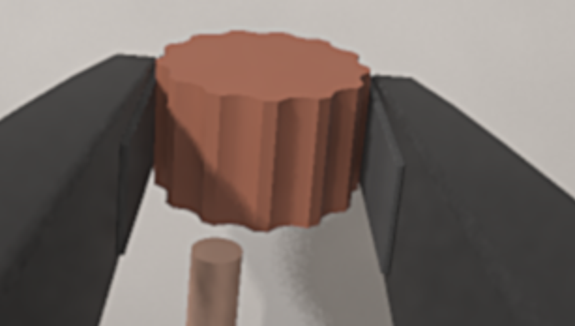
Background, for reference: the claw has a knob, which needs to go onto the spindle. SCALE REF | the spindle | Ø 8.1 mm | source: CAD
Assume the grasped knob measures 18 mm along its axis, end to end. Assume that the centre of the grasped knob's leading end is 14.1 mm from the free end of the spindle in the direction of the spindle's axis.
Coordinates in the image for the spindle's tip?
(217,249)
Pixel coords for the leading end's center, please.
(256,178)
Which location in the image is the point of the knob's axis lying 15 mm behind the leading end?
(263,82)
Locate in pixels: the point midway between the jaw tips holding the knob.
(261,107)
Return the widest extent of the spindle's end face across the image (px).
52 px
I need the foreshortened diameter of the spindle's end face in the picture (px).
26 px
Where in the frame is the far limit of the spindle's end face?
(218,237)
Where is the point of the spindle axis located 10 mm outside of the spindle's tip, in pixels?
(221,190)
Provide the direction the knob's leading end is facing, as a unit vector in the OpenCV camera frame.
[-0.07, 0.96, 0.29]
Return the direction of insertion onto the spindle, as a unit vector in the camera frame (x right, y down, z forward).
[-0.09, 0.97, 0.23]
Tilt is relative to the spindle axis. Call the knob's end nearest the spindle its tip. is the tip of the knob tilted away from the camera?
yes
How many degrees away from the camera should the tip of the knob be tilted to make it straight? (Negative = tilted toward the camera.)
-3.4°
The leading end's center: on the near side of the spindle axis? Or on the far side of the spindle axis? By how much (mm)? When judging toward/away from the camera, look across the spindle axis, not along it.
Near side, 4 mm
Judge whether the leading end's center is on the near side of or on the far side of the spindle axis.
Near side
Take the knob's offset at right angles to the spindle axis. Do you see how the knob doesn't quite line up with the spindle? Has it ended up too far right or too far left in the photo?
It's ended up too far right.
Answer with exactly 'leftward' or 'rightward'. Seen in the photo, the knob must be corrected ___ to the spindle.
leftward
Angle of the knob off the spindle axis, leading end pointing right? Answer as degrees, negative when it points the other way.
+1.2
